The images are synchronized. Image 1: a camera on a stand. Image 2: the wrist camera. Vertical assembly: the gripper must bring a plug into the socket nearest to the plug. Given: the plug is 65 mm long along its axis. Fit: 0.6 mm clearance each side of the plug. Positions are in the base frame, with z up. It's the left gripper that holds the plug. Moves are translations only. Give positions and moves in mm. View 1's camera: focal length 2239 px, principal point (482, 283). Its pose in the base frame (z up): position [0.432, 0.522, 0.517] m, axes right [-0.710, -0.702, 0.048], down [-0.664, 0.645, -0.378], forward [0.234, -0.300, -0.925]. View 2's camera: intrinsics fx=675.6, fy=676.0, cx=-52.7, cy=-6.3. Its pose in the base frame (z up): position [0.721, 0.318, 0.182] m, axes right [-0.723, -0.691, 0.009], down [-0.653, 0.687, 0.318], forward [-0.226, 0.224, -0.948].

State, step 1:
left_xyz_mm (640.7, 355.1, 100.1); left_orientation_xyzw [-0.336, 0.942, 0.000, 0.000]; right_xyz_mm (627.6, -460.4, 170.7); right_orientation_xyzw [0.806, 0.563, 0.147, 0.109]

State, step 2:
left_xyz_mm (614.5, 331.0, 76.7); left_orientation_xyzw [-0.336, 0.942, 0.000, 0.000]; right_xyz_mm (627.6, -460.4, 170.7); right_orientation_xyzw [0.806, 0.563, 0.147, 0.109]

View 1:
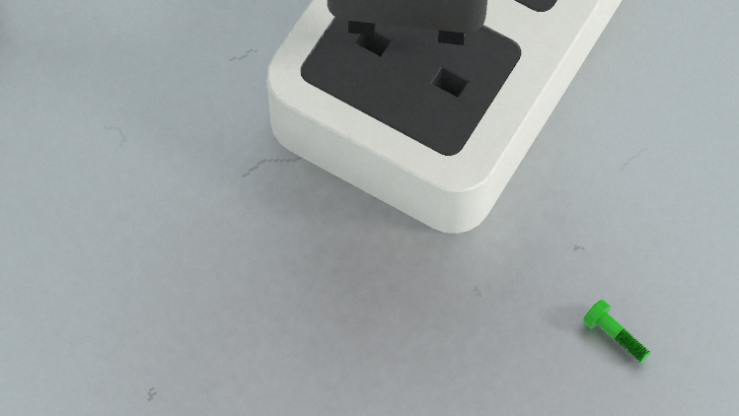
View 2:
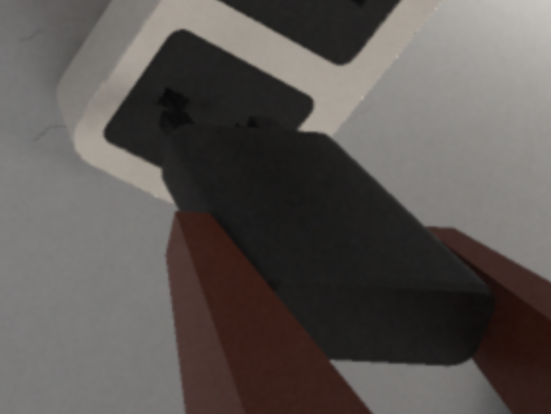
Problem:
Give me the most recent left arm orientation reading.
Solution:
[-0.336, 0.942, 0.000, 0.000]

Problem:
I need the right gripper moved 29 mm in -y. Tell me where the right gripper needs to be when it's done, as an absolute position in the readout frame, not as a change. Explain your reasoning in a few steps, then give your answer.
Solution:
Now at (627.6, -460.4, 170.7)
Move by (0.0, -29.0, 0.0)
x: 627.6 + 0.0 = 627.6
y: -460.4 - 29.0 = -489.4
z: 170.7 + 0.0 = 170.7
=> (627.6, -489.4, 170.7)

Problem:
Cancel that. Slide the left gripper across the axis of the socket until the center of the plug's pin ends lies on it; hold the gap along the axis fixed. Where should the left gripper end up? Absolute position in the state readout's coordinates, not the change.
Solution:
(610.8, 332.9, 76.7)
